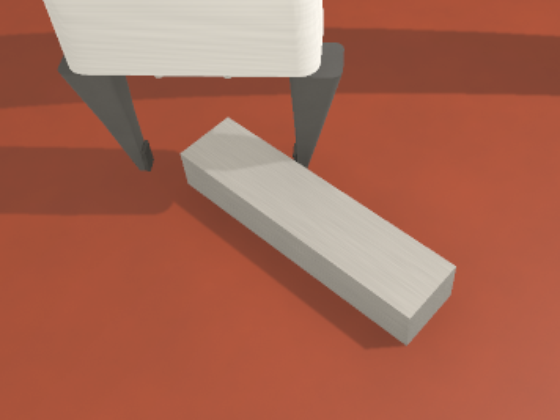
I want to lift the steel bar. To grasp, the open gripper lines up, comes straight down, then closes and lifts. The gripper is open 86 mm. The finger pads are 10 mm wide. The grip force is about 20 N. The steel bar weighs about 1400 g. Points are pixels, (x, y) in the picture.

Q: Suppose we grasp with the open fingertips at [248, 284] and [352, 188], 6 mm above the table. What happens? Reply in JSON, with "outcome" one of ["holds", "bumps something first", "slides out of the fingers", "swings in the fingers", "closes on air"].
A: {"outcome": "holds"}
